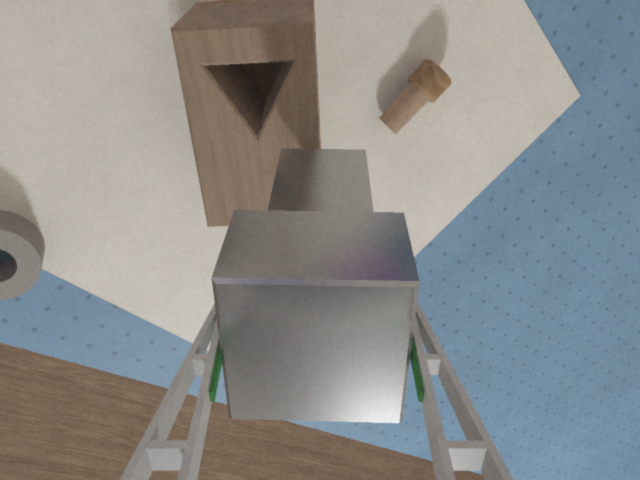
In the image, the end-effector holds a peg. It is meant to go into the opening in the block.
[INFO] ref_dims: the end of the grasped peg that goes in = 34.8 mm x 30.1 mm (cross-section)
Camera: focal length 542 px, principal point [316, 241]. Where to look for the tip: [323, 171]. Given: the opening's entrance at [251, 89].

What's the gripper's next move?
Roll the peg 3 degrees counterclockwise, as seen from its tail end. Shift the peg 33 mm left and 28 mm towards the camera. Then push it straight in.
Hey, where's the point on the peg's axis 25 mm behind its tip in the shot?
[321, 198]
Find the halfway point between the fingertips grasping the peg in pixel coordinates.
[316, 300]
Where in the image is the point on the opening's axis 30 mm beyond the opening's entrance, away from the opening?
[243, 116]
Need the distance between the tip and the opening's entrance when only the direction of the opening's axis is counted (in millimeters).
9
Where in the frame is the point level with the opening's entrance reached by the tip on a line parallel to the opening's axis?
[322, 162]
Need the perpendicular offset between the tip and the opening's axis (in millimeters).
43
